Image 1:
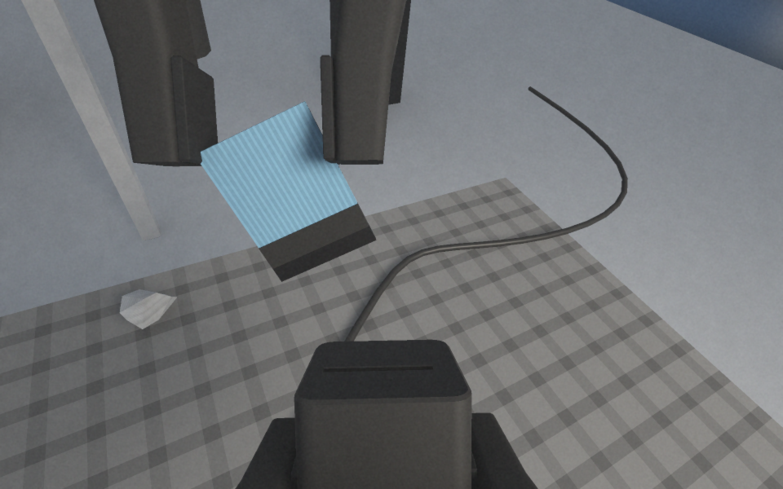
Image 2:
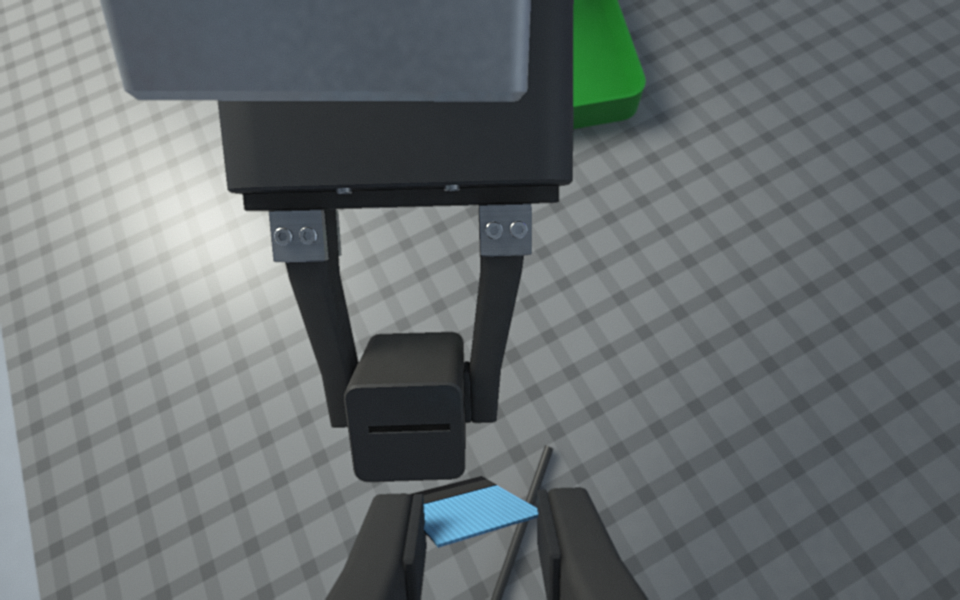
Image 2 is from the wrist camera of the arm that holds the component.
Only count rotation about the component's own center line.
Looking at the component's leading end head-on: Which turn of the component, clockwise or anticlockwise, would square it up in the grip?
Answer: Anticlockwise

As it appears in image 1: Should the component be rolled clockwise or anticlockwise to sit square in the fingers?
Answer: Clockwise

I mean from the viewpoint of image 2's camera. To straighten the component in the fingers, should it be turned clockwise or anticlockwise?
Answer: Clockwise

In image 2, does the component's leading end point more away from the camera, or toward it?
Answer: Away

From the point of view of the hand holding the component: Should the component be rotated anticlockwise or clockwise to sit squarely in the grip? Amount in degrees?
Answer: Clockwise, 5°
